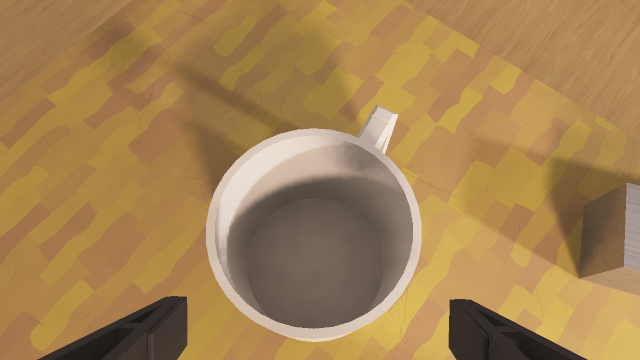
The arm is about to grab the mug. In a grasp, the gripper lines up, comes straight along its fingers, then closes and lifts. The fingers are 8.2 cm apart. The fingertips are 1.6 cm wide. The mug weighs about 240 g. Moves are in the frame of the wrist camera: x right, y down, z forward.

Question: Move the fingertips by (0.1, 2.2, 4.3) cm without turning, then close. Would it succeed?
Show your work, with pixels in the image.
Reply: Open fingertips: (223, 338) and (420, 340)
Their height above the table: 6.4 cm
Way in: clear.
The fingers overlap it by 1.6 cm from their tips.
They meet a corner or a slope.
That's too steep for friction to hold.
Answer: No.
